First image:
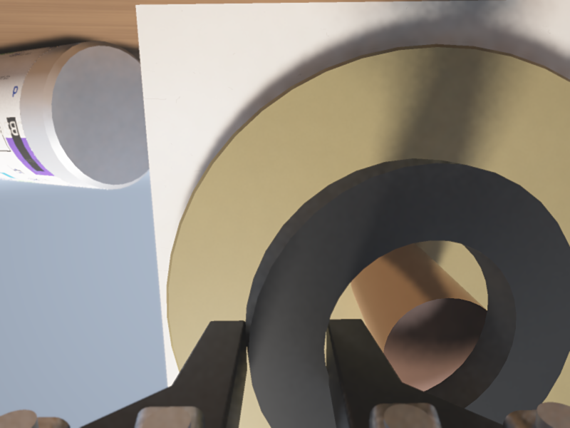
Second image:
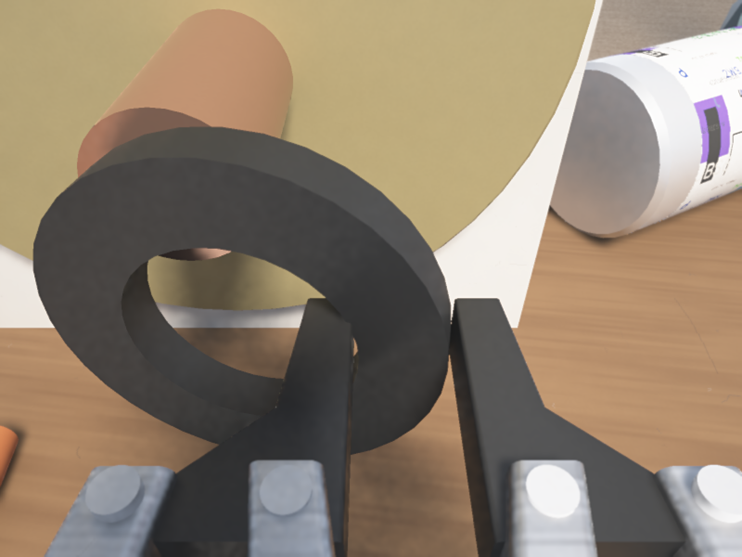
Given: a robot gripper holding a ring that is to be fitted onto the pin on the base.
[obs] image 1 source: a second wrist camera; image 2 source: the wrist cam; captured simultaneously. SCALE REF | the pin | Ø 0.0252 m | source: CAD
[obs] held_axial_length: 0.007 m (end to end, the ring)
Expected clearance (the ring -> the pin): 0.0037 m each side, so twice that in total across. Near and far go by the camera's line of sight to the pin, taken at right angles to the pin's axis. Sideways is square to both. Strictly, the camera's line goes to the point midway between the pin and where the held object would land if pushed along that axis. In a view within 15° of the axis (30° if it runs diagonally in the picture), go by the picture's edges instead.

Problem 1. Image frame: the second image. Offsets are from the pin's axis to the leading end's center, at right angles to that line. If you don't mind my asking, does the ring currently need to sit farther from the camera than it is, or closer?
closer
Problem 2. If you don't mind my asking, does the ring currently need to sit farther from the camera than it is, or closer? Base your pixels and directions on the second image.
closer
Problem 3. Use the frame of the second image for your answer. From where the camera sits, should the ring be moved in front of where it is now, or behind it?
in front
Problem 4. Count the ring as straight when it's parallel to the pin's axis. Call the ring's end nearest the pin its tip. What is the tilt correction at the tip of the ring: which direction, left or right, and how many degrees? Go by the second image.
Left, 8.6°
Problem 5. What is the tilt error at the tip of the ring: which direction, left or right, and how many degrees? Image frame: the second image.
Right, 8.6°
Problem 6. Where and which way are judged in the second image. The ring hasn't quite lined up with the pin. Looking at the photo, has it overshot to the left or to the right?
It has overshot to the right.
